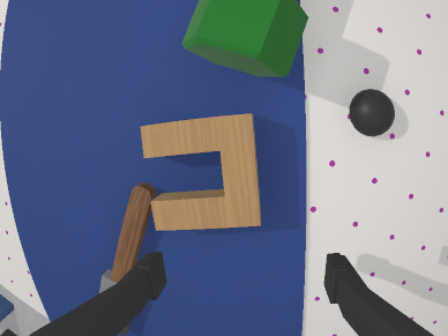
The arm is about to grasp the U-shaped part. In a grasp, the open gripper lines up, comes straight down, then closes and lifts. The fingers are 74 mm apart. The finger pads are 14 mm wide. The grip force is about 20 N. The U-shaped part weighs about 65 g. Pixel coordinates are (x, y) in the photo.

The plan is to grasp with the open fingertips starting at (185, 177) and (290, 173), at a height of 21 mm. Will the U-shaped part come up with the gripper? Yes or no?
Yes
